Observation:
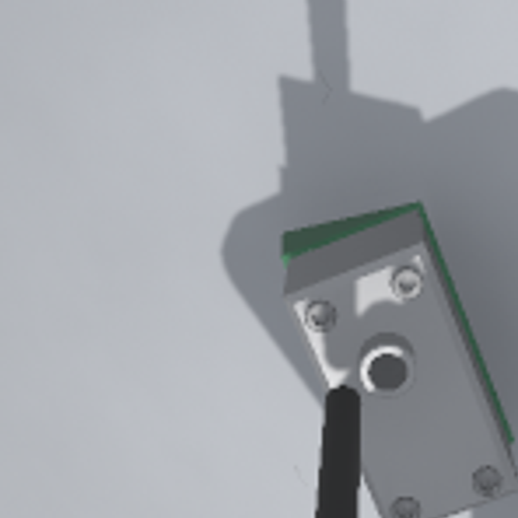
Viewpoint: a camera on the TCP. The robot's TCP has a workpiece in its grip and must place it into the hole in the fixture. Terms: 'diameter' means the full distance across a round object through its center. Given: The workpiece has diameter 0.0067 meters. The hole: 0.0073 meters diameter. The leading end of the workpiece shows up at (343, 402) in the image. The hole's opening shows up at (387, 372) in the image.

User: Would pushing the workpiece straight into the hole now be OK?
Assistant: No. Shift the workpiece 0.008 m to the right and 0.006 m nearer to the camera. Then push it straight in.
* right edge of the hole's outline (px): (407, 371)
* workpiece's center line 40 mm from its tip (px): (337, 503)
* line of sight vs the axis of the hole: 20°
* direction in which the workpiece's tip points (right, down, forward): [-0.01, -0.41, 0.91]
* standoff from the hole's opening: 0.000 m
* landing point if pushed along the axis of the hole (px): (343, 401)
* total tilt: 2°
